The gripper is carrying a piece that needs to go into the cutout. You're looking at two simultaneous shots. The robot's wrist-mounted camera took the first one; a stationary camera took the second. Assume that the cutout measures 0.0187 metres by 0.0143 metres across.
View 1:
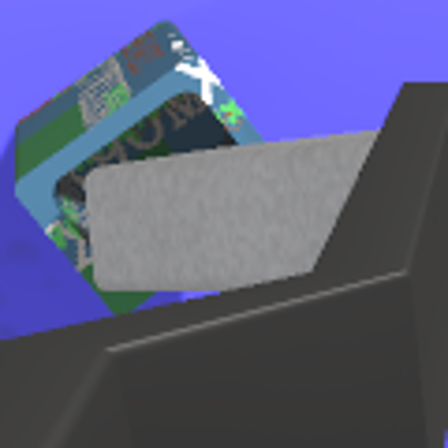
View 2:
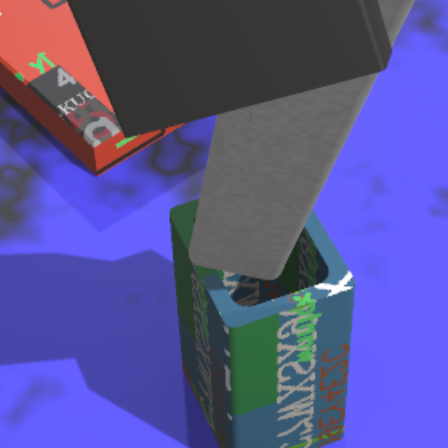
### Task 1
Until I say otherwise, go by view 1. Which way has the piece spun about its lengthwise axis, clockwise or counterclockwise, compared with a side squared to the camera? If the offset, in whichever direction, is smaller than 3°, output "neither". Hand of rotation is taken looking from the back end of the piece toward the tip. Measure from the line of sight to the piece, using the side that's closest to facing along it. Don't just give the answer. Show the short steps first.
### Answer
Across its tip, its midline runs from (160, 157) to (173, 278)
Square to the camera, that would run from (166, 156) to (167, 279)
So it's rolled about 6° counterclockwise
=> Counterclockwise

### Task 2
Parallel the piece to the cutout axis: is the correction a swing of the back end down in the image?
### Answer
Yes

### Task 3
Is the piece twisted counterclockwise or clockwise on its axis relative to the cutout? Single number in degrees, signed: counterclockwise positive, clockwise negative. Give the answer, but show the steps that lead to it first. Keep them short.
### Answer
Across its tip, its midline runs from (160, 157) to (173, 278)
Matched to the cutout, that would run from (130, 171) to (201, 262)
So it's rolled about 32° clockwise
=> -32

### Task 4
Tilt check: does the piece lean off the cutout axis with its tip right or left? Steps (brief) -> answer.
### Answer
Tip at (166, 217)
20 mm back along its center line: (267, 211)
If it were straight, that would be at (183, 263)
The difference has a component of 86.7 px right
At about 10.74 px/mm, that's 86.7 / 10.74 = 8.1 mm
Its back end leans asin(8.1 / 20) = 24° that way, so its tip points left
=> Left

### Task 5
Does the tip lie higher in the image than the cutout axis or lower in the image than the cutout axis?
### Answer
Lower

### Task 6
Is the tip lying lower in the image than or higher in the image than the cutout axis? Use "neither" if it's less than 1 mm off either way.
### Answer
Lower

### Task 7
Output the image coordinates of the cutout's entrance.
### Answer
(158, 185)

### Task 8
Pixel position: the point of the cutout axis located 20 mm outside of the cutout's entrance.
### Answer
(173, 226)

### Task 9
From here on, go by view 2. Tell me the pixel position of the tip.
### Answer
(245, 212)

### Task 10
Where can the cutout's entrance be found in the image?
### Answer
(260, 246)

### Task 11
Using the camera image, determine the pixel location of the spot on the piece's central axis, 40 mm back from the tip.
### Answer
(278, 111)

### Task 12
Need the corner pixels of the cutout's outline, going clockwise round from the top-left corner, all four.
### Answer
(188, 215), (281, 185), (335, 278), (238, 311)

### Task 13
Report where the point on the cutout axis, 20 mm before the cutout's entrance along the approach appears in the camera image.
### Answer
(259, 145)

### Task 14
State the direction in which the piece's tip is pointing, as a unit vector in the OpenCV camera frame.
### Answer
[-0.04, 0.16, 0.99]

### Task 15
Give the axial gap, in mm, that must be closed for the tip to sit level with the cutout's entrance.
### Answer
7.1 mm

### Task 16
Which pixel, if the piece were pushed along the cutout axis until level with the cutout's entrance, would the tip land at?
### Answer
(245, 246)

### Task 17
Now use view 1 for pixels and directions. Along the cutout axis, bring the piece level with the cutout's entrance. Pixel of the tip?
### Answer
(161, 203)

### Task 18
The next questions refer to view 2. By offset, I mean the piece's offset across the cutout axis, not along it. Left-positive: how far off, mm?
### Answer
2.0 mm

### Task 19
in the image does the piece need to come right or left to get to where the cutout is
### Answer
right

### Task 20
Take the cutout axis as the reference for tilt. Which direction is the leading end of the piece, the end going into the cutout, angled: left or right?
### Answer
left

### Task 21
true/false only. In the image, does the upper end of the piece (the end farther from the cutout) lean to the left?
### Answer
false
